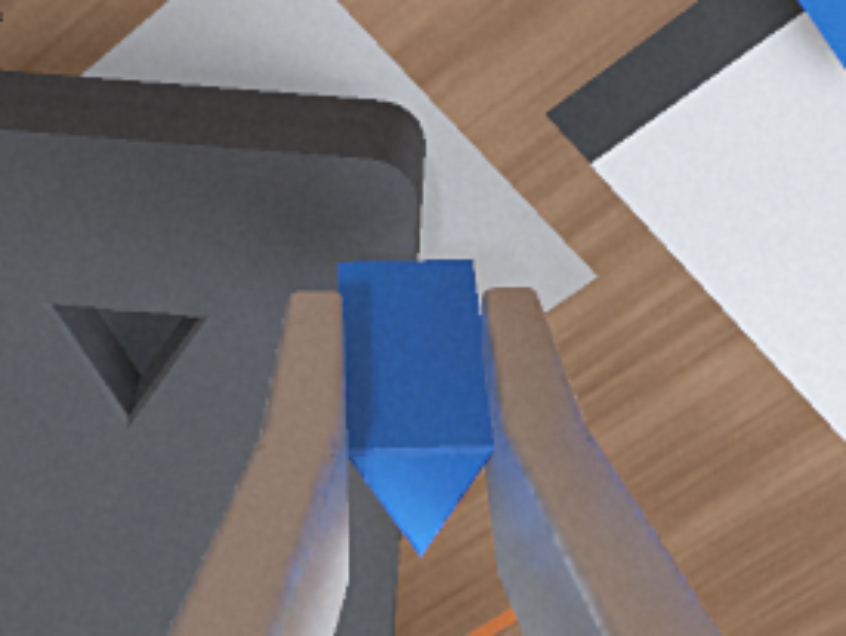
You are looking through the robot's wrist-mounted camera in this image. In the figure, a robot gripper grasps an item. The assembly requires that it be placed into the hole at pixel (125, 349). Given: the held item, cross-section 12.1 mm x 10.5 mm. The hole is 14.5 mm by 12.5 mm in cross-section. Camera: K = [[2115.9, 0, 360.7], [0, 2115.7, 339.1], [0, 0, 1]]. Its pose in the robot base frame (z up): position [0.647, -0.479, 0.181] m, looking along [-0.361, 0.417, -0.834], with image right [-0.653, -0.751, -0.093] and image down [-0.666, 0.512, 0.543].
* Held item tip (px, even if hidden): (405, 292)
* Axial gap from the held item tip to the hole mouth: 7.5 mm
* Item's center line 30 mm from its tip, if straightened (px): (376, 493)
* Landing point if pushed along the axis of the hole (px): (411, 249)
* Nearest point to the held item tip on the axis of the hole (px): (110, 393)
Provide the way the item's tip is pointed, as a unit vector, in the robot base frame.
[0.05, 0.11, -0.99]
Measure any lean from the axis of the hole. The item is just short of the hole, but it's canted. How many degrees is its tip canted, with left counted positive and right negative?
+6°
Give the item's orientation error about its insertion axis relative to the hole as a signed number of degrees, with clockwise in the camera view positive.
-3°
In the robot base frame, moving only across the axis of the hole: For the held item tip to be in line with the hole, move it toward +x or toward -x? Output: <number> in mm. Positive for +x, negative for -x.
8.5
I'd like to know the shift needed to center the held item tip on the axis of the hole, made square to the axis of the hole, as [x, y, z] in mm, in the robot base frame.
[8.5, 29.3, 0.0]
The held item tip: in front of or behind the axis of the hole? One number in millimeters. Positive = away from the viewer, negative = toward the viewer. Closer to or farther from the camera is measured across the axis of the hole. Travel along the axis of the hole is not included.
-18.8
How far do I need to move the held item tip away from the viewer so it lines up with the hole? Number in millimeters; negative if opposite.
18.8
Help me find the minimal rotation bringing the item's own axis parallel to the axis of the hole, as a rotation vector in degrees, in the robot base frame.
[-6, 3, 0]
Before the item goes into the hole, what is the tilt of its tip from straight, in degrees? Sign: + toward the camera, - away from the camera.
-4°
